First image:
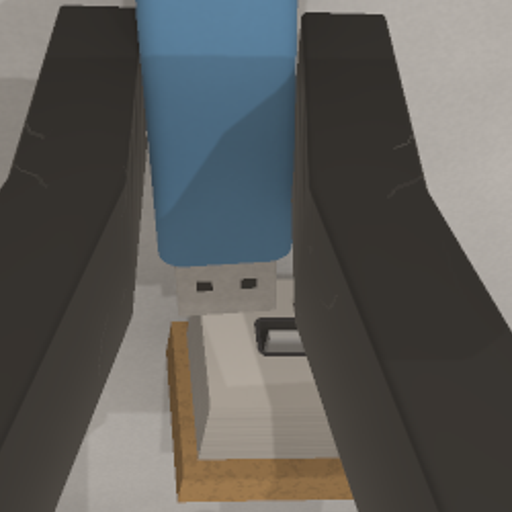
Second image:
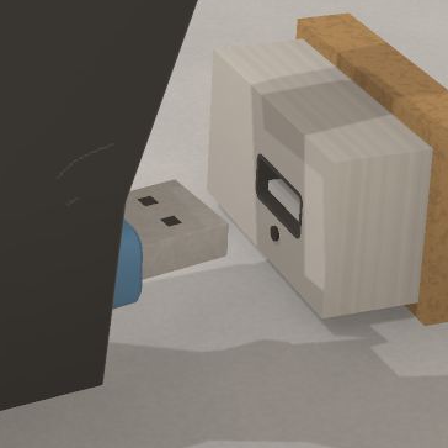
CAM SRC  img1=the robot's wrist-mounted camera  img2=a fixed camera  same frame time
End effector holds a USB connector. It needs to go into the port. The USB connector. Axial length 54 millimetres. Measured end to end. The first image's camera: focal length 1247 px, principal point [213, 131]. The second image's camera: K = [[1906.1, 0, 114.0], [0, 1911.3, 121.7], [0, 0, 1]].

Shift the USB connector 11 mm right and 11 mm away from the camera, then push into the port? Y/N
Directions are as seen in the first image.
No. Tilt the USB connector's rear end 9 deg right, pivoting on its tip. Then make that move, and guide it straight in.
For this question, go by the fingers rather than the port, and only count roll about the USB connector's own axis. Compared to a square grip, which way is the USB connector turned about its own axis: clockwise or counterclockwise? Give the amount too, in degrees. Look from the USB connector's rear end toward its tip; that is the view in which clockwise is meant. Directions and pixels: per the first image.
counterclockwise, 5 deg
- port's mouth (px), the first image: [305, 336]
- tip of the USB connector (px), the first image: [226, 300]
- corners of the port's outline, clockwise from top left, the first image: [258, 321], [346, 322], [352, 352], [262, 352]
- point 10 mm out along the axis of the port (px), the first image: [319, 292]
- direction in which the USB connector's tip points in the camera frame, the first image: [0.03, 0.72, 0.69]
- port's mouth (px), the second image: [278, 195]
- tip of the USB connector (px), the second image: [201, 216]
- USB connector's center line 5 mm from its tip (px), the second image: [164, 226]
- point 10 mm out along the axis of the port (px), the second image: [205, 206]
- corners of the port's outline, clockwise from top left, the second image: [259, 156], [300, 198], [298, 235], [257, 192]
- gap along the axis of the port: 16 mm
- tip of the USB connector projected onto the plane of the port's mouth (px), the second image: [329, 197]
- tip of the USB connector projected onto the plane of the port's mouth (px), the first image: [209, 375]
